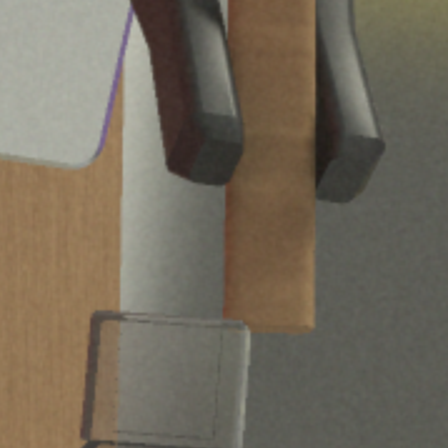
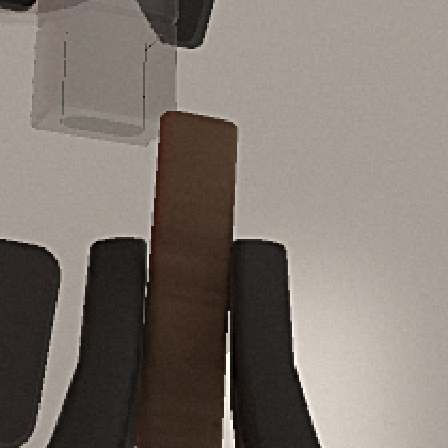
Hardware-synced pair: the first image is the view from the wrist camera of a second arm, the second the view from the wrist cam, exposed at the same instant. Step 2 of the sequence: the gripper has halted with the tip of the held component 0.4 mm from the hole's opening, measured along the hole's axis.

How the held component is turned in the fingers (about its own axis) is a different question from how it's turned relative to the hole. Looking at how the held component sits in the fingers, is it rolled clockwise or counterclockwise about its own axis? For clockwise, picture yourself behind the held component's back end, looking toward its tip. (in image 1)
Clockwise

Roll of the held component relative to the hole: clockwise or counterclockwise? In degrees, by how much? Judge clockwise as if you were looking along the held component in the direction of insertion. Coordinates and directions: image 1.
Counterclockwise, 4°

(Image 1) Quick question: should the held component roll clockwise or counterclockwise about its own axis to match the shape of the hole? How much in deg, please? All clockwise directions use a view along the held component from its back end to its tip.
Clockwise, 4°

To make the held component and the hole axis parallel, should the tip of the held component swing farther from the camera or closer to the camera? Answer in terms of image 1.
Farther

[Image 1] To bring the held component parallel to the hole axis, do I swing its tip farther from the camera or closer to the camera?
Farther

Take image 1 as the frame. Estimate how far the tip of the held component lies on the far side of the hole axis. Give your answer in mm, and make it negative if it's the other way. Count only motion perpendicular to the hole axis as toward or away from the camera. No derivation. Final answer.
6.1

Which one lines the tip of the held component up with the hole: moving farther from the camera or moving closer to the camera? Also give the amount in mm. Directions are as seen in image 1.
Closer, 6.1 mm

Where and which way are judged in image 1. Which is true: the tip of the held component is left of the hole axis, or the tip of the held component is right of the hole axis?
Right
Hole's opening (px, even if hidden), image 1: (172, 320)
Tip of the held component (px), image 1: (268, 330)
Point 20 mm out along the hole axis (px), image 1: (191, 96)
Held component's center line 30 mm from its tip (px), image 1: (271, 13)
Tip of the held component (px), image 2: (199, 120)
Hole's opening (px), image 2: (102, 126)
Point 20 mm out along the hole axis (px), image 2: (94, 315)
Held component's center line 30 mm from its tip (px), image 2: (180, 412)
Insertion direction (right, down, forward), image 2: [0.00, -0.90, 0.44]
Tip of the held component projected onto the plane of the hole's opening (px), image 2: (199, 116)
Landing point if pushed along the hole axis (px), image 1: (268, 335)

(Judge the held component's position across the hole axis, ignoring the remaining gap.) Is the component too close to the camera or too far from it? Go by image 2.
Too close

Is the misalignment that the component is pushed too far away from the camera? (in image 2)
No
